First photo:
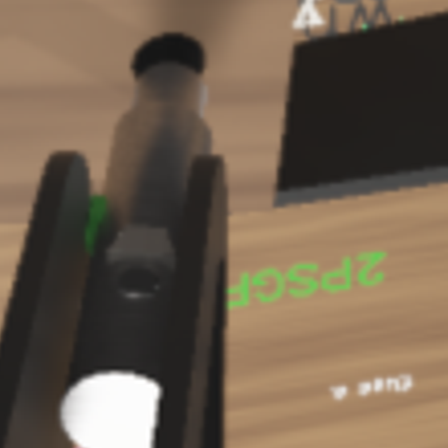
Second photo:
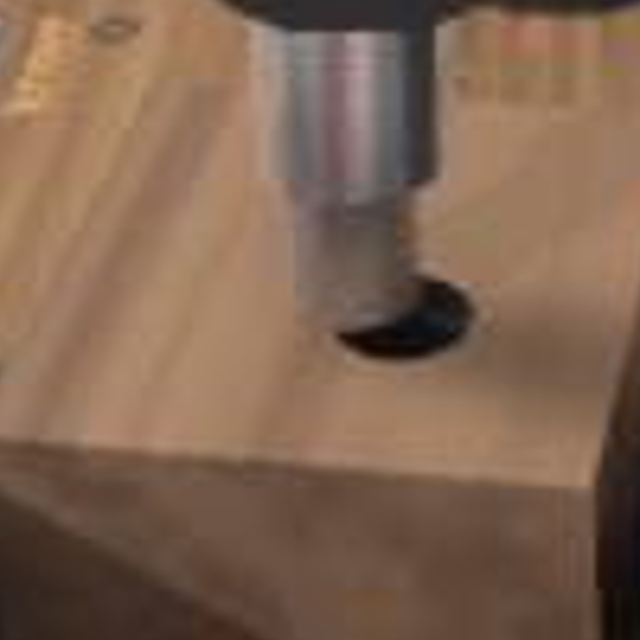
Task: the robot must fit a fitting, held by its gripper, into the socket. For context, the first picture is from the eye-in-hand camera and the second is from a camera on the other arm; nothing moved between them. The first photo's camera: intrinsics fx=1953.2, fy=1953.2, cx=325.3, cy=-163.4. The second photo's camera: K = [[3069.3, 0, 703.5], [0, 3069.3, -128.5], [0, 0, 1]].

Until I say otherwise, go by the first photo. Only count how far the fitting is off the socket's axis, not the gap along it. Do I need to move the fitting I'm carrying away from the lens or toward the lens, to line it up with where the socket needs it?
I need to move it toward the lens.
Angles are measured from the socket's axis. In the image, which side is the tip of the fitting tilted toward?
Right
